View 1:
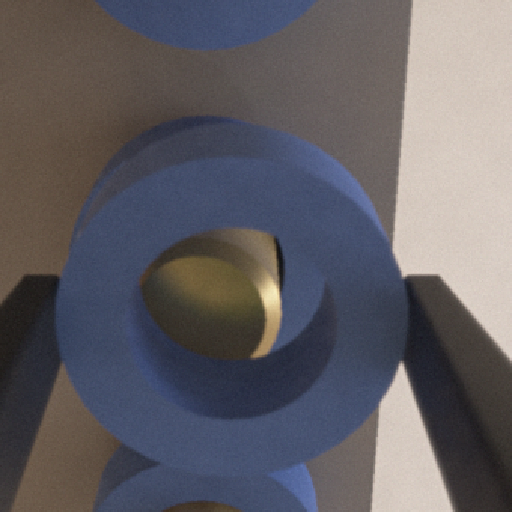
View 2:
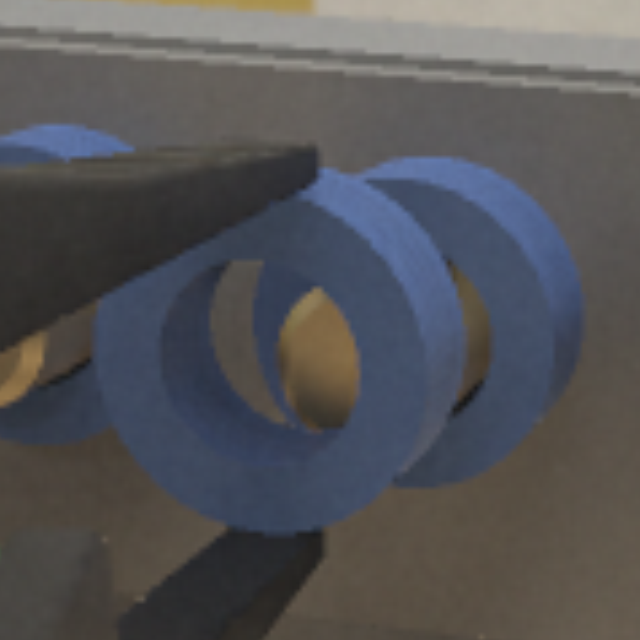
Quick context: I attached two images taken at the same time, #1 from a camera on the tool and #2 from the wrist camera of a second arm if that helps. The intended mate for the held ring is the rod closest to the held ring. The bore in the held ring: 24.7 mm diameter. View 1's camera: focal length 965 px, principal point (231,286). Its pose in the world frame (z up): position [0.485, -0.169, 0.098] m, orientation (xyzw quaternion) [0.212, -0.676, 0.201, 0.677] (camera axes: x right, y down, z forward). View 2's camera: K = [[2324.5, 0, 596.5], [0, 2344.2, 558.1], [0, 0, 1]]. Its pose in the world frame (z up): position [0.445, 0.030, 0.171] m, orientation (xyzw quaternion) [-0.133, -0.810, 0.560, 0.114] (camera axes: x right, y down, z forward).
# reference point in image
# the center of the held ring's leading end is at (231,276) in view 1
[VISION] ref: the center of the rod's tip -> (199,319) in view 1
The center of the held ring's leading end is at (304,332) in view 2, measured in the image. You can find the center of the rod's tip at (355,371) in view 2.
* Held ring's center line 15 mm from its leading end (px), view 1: (231,325)
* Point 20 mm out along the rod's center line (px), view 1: (191,390)
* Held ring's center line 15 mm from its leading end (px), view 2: (260,362)
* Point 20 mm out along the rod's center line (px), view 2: (297,416)
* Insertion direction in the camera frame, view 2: [0.24, -0.33, 0.91]
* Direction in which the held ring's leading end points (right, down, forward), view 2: [0.23, -0.32, 0.92]
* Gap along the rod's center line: 0.4 mm
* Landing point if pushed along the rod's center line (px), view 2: (306,331)
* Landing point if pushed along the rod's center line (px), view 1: (231,275)
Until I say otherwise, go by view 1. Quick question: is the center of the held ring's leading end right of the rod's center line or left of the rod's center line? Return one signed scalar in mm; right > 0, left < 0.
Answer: 4.0
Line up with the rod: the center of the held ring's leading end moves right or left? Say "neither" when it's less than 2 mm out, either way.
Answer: Left
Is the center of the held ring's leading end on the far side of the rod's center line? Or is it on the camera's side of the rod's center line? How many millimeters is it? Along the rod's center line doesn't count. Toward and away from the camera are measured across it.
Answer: Camera's side, 6.7 mm
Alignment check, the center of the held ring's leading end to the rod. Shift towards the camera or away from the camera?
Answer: Away
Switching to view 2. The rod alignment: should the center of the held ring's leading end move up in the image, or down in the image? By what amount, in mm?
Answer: Down, 4.6 mm
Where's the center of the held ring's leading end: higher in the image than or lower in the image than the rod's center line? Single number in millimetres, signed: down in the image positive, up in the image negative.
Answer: -4.6
